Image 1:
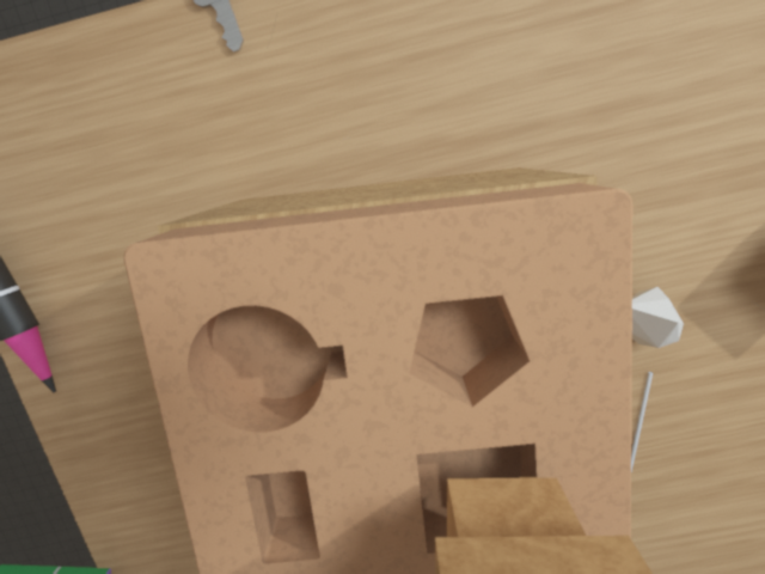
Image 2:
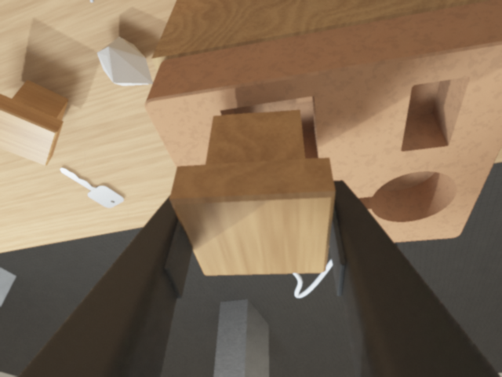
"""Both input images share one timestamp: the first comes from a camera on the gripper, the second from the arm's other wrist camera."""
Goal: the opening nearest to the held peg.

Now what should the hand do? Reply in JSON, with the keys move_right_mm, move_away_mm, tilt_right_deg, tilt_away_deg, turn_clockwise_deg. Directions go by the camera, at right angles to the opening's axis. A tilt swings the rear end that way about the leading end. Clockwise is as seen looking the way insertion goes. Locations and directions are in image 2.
{"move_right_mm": 4.5, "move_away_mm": 2.6, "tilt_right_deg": 0, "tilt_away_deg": 0, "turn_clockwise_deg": -5}
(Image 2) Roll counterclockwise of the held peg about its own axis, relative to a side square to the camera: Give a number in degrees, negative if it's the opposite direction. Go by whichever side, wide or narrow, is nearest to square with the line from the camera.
6
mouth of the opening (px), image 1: (479, 500)
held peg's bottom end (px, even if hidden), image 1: (499, 521)
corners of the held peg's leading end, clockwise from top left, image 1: (451, 480), (549, 478), (544, 561), (450, 562)
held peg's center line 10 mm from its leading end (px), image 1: (507, 549)
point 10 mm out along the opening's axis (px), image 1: (486, 526)
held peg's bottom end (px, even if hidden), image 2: (260, 142)
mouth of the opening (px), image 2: (273, 139)
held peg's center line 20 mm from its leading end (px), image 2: (259, 186)
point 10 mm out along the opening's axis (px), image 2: (273, 158)
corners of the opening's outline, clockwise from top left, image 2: (219, 110), (314, 96), (319, 164), (240, 173)
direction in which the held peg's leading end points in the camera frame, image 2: [0.03, -0.76, 0.65]
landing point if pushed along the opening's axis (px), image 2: (260, 133)
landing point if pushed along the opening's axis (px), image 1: (495, 509)
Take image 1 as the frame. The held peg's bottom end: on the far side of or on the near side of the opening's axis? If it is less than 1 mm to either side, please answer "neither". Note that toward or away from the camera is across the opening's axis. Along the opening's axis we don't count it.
far side
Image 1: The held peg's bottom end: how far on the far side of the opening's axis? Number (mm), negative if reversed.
4.0
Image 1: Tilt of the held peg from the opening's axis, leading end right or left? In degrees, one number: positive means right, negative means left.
0
